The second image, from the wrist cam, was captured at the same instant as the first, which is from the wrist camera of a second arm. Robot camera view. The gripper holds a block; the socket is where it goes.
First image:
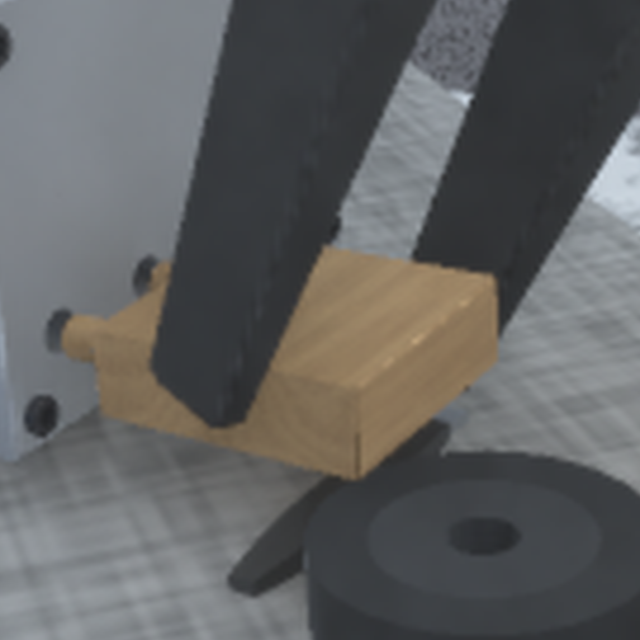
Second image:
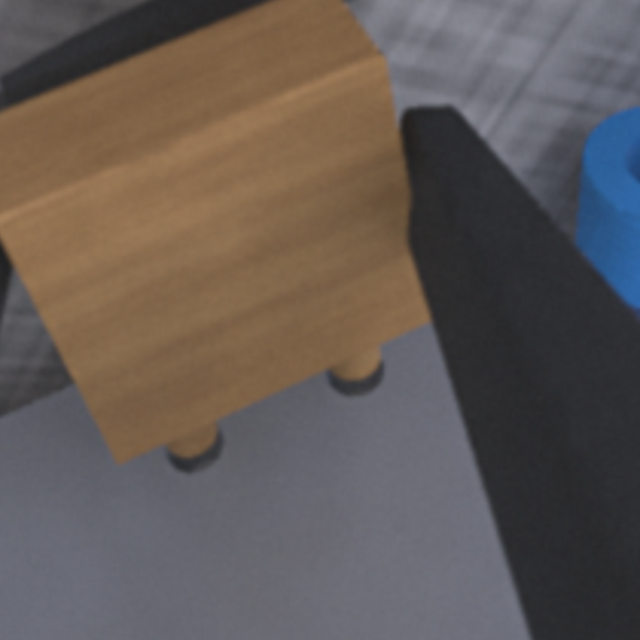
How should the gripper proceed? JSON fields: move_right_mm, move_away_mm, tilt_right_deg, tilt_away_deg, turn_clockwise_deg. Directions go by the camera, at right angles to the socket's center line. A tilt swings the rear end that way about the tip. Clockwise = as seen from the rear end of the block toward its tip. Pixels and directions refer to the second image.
{"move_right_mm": -0.2, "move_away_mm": 0.0, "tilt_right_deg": 0, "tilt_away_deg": 0, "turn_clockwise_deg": 0}

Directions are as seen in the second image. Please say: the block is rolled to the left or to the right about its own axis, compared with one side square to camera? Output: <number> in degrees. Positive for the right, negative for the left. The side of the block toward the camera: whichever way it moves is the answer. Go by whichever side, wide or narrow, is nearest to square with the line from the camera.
5

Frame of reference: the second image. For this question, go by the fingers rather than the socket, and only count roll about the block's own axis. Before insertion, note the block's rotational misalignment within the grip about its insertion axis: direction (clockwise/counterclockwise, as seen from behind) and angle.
Counterclockwise, 17°

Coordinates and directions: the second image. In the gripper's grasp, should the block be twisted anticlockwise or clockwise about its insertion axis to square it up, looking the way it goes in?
Clockwise
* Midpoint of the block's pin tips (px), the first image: [117, 307]
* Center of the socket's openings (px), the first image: [105, 304]
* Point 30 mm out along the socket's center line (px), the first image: [272, 340]
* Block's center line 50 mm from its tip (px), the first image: [412, 371]
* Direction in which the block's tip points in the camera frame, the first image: [-0.80, -0.21, 0.56]
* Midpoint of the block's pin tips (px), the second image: [273, 395]
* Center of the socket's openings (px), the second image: [275, 406]
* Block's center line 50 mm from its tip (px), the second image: [177, 111]
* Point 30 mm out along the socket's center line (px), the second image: [224, 257]
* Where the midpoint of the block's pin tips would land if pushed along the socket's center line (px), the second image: [277, 406]
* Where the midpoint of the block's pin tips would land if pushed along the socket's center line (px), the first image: [104, 304]
